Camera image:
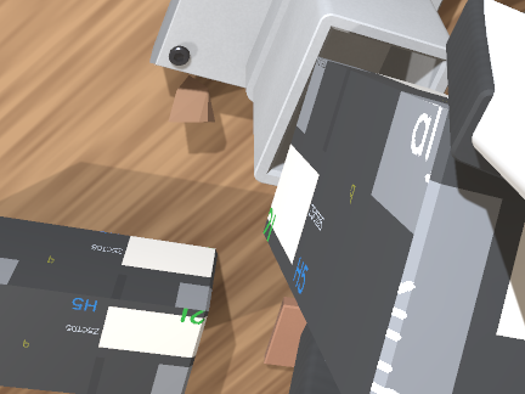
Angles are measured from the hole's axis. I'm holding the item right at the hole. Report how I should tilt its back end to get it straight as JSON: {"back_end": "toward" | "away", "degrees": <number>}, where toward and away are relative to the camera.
{"back_end": "away", "degrees": 21}
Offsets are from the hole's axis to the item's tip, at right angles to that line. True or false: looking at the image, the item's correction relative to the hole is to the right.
True
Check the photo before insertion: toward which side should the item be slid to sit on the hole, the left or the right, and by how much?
The right, 4.1 mm
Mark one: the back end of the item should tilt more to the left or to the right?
left
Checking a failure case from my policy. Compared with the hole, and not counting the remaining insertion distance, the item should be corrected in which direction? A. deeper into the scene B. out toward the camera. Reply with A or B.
B
